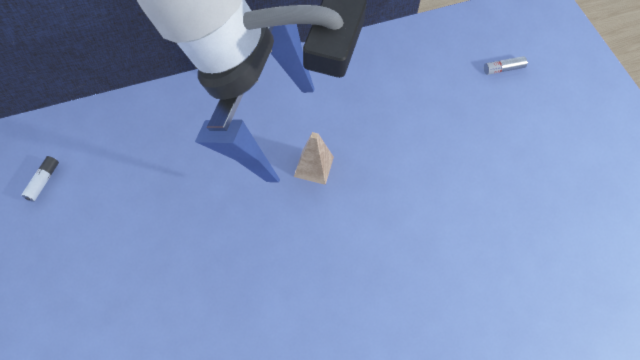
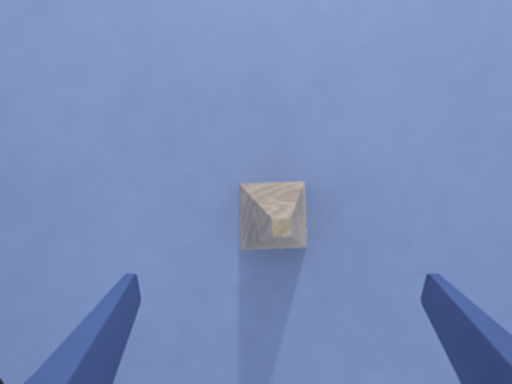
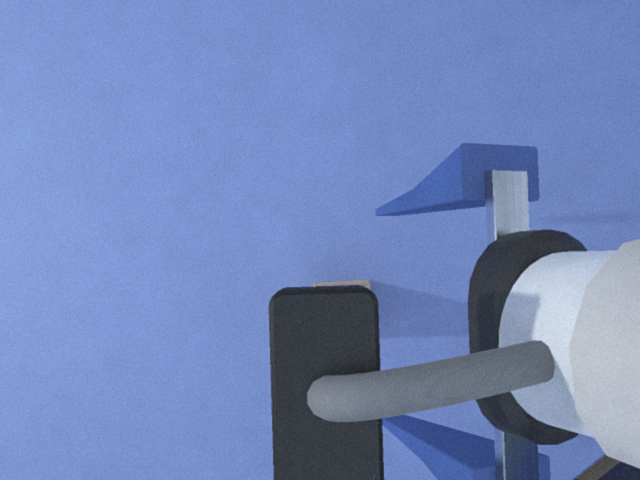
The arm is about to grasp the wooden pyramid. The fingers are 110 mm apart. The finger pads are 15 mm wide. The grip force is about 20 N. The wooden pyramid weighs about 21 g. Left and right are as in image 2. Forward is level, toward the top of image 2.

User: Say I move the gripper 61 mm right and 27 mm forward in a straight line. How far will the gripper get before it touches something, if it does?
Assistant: About 55 mm
